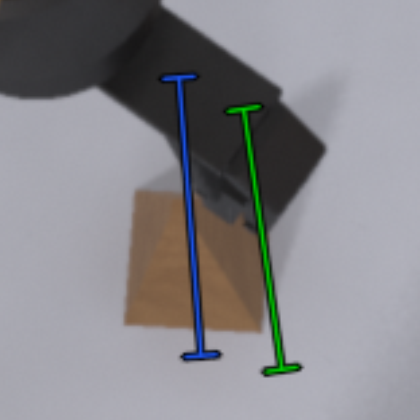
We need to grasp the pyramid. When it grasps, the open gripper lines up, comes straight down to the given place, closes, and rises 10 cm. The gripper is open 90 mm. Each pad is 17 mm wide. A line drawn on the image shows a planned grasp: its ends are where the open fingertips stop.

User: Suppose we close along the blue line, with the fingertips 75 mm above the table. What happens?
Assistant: It's held firmly, and lifts cleanly.
